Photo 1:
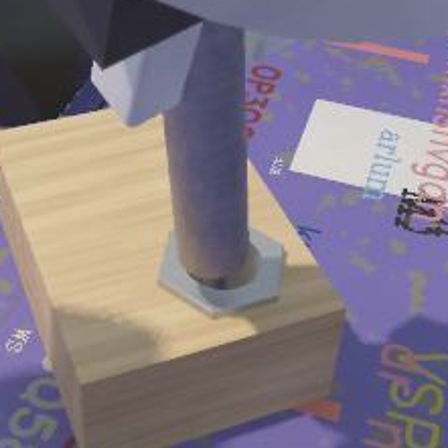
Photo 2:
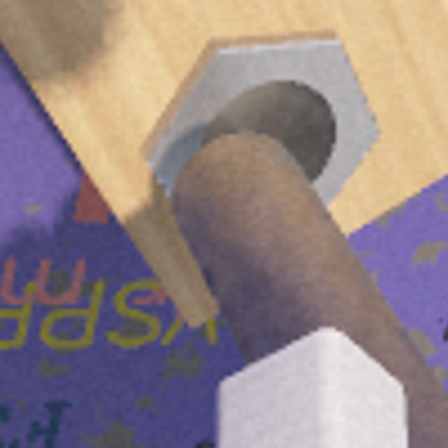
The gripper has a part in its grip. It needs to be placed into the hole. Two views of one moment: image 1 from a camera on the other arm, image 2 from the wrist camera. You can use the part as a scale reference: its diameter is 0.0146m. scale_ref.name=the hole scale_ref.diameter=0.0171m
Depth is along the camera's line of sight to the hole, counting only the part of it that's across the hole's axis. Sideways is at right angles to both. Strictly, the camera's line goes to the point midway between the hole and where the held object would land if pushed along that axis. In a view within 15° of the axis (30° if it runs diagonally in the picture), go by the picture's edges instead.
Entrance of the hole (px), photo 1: (222, 260)
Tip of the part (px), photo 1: (212, 250)
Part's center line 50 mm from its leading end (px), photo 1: (200, 54)
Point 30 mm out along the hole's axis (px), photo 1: (230, 152)
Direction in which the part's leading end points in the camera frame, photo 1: [0.05, 0.71, 0.70]
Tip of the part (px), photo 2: (237, 194)
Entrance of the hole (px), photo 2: (268, 147)
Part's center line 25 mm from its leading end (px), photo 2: (307, 318)
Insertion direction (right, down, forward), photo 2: [-0.36, -0.65, 0.67]
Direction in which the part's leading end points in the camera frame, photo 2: [-0.28, -0.60, 0.75]
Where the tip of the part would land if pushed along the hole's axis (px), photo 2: (204, 143)
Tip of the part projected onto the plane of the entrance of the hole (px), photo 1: (210, 286)
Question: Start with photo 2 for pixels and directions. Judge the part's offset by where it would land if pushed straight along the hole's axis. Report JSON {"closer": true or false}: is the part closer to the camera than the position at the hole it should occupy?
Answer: {"closer": true}
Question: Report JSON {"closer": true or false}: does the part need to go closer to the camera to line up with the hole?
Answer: {"closer": false}
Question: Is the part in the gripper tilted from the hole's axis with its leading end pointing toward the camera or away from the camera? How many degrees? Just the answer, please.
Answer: Away, 6 deg
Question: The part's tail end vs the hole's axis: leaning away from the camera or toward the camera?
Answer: Toward
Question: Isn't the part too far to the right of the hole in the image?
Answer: No
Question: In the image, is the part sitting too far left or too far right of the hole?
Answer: Left
